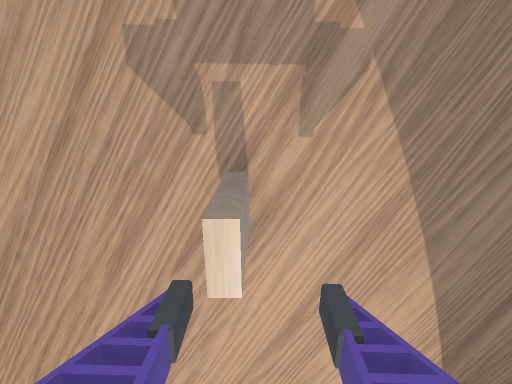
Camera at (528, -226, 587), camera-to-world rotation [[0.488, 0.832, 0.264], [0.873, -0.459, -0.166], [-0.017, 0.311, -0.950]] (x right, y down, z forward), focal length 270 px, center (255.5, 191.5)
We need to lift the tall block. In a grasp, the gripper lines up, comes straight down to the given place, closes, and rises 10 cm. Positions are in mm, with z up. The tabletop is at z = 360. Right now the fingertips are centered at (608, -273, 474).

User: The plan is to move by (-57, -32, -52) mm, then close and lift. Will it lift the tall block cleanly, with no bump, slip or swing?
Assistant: No.
